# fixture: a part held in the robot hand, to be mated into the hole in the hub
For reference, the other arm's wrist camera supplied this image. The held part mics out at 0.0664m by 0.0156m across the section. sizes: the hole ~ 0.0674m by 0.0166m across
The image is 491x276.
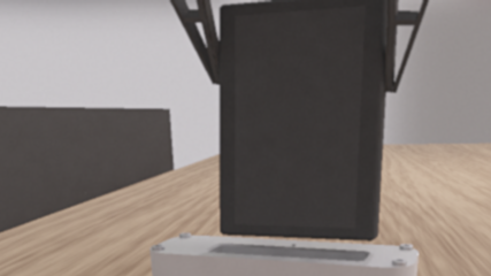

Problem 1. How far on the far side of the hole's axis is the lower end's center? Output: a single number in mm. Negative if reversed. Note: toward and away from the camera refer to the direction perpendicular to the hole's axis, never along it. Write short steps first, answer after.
Lower end at (297, 237), hole at (286, 251)
Gap along the axis ≈ 5.4 mm
Pushed straight in, it lands at (297, 249)
Its miss has a component of 1.8 px further from the camera
Scale that way ≈ 0.54 px/mm
Offset = 1.8 / 0.54 = 3.3 mm
So: 3.3

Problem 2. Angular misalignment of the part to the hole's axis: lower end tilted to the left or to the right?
left

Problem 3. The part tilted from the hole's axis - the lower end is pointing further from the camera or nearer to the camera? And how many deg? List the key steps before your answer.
If it were straight, the part would be seen about 78° from end-on
It's seen about 86° from end-on
Its back end leans 86 - 78 = 8° further from the camera, so its lower end points nearer to the camera
So: nearer, 8°

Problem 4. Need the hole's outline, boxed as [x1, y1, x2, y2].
[204, 243, 369, 261]

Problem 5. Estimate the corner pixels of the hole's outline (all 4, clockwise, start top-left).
(204, 251), (219, 243), (369, 251), (362, 261)

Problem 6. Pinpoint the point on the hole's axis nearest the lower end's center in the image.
(285, 238)
